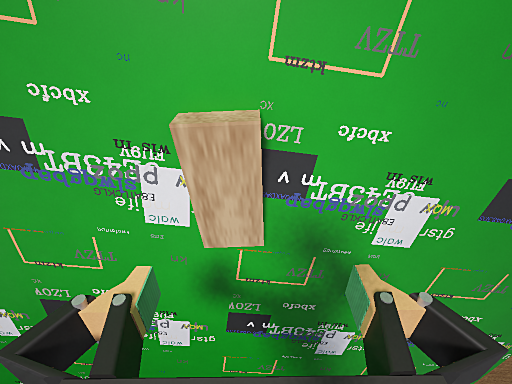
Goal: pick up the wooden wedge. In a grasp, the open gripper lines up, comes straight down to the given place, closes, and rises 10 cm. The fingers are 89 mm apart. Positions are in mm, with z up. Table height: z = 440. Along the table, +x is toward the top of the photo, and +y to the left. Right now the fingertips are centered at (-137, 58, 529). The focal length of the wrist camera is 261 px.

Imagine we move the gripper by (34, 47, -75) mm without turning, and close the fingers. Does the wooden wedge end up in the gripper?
No

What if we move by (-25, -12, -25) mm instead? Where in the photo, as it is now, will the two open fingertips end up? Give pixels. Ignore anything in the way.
(199, 272) and (348, 271)

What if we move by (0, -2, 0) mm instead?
(160, 280) and (352, 279)

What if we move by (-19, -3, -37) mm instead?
(187, 250) and (329, 249)

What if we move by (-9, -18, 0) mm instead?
(199, 293) and (382, 291)

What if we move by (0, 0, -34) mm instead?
(175, 230) and (330, 230)
